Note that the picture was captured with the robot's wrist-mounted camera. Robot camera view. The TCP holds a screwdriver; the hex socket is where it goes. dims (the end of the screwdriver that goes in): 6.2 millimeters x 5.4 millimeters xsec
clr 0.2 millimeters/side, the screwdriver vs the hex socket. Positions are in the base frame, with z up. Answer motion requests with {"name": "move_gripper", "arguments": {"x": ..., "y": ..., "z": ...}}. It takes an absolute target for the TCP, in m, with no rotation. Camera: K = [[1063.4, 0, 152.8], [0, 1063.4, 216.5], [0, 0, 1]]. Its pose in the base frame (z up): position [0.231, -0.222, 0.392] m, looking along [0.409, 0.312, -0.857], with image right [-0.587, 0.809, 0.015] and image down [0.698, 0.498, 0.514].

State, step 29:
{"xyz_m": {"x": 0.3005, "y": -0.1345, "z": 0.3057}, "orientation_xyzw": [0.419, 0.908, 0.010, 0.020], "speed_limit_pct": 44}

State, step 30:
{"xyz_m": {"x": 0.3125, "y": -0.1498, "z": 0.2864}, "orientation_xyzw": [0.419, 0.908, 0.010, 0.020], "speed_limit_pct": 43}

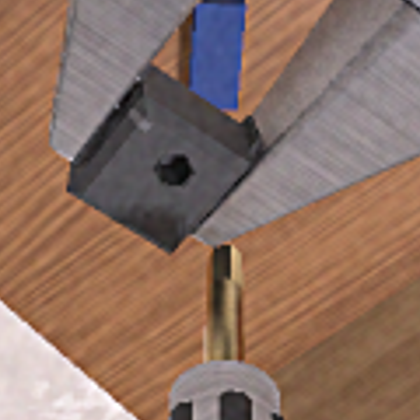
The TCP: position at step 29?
{"x": 0.3005, "y": -0.1345, "z": 0.3057}
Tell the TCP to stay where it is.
{"name": "move_gripper", "arguments": {"x": 0.3125, "y": -0.1498, "z": 0.2864}}
